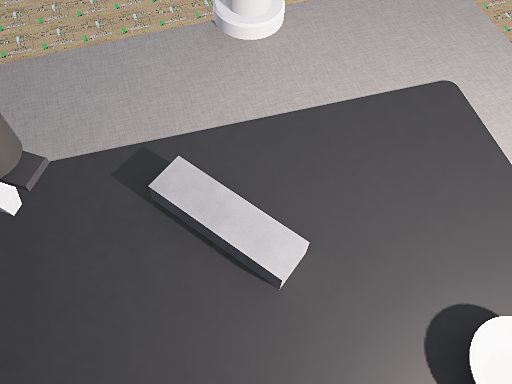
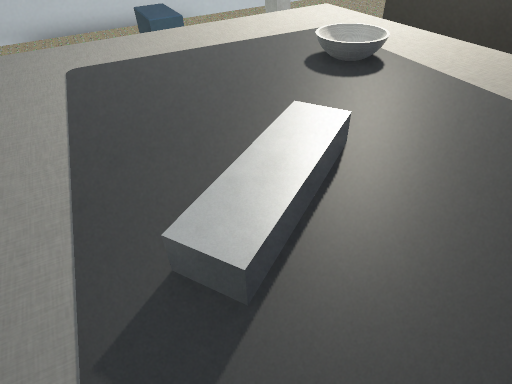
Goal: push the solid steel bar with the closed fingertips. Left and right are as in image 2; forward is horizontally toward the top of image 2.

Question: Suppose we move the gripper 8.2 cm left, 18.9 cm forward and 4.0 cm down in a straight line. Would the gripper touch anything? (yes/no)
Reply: yes
